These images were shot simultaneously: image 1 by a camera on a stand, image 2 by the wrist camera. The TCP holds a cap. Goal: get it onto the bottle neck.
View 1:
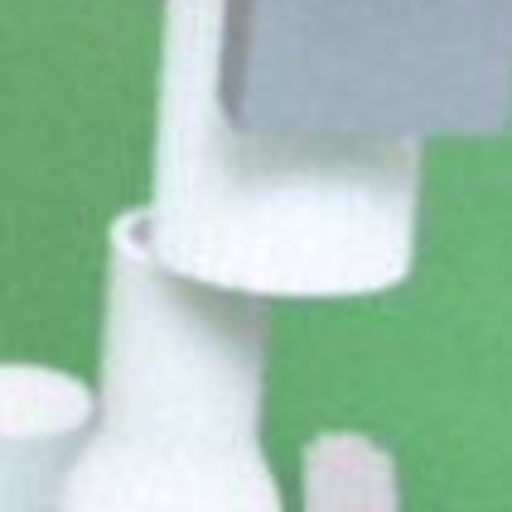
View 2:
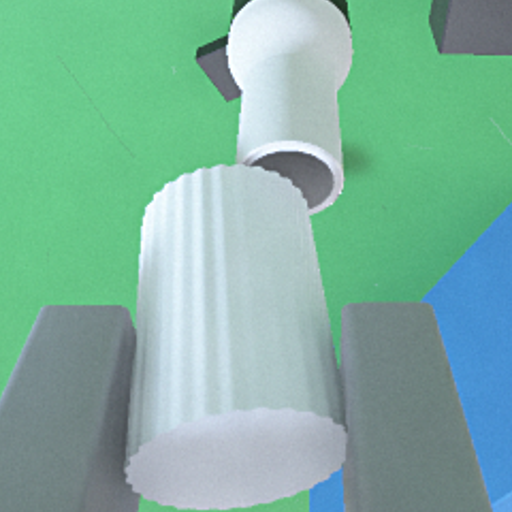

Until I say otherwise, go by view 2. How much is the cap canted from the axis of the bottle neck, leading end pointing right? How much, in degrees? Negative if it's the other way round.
-8
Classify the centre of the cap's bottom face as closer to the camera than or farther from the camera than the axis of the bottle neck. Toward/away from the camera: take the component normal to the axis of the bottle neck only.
Farther
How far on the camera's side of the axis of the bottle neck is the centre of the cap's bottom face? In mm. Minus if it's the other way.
-6.1
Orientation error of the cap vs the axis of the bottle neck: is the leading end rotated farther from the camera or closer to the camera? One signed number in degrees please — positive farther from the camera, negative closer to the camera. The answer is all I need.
-1
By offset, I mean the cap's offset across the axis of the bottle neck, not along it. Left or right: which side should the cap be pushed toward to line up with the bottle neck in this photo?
right
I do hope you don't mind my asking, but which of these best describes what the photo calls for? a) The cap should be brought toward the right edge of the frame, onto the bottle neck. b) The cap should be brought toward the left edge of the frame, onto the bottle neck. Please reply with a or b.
a
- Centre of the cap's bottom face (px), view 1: (278, 256)
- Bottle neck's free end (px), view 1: (193, 235)
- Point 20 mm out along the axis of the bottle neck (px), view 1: (213, 9)
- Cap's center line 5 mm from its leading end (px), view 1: (284, 197)
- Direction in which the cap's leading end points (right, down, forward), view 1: [-0.07, 0.92, 0.38]
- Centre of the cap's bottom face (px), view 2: (226, 221)
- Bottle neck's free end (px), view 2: (289, 182)
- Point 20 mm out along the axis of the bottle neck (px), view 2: (287, 334)
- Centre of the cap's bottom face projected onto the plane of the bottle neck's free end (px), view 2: (228, 211)
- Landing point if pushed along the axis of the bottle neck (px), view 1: (277, 273)
